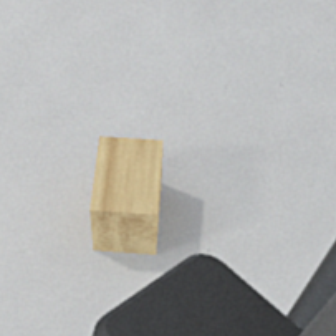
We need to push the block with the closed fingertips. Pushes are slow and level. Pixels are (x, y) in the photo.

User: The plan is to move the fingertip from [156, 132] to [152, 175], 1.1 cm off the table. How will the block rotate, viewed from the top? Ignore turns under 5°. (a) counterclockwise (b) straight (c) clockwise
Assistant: c

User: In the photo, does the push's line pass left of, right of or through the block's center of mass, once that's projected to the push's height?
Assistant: Right of it
